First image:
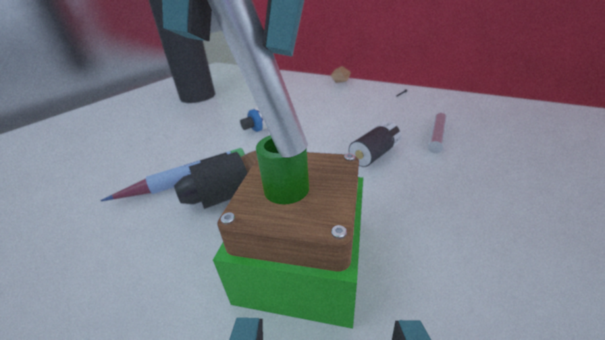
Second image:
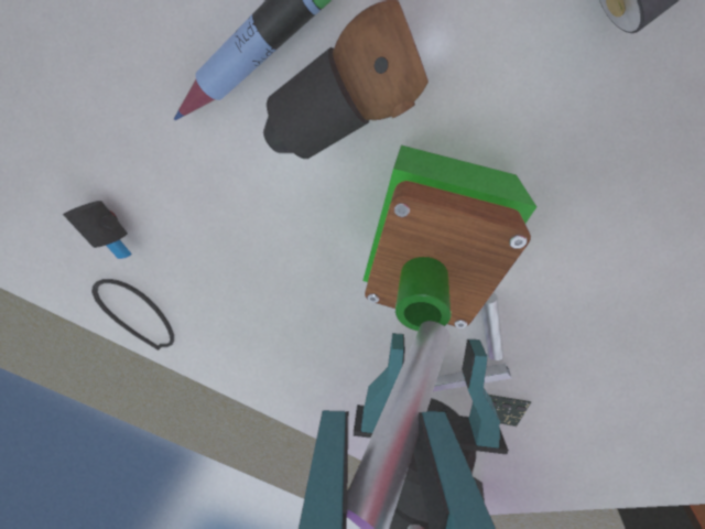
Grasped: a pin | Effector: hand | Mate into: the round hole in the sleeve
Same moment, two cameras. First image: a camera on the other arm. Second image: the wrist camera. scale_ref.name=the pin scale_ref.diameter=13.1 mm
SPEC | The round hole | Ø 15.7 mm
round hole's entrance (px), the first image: [280, 144]
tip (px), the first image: [293, 148]
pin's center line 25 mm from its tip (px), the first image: [270, 93]
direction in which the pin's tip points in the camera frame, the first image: [0.33, 0.78, 0.53]
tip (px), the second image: [434, 332]
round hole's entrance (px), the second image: [422, 315]
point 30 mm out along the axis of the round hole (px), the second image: [419, 381]
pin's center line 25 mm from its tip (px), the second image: [415, 381]
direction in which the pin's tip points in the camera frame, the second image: [0.47, -0.53, 0.70]
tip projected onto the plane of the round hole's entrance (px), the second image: [434, 328]
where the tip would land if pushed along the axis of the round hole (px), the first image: [293, 152]
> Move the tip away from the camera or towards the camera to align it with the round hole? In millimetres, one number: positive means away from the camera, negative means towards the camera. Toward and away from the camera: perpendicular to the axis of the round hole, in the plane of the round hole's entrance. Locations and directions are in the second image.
-8
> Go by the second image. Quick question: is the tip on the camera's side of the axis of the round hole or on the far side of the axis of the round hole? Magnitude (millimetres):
8 mm to the far side
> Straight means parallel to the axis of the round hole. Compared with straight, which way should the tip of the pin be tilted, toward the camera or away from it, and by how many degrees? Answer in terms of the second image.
Toward the camera, 2.5°
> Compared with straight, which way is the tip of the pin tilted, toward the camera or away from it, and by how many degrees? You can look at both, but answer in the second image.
Away from the camera, 2.5°
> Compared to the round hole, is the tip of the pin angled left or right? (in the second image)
Right.
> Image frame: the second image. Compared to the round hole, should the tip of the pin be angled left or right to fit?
Left.
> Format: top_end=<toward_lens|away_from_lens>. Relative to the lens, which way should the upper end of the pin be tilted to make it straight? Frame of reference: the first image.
top_end=toward_lens
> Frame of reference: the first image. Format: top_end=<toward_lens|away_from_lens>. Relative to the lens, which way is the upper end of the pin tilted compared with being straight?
top_end=away_from_lens
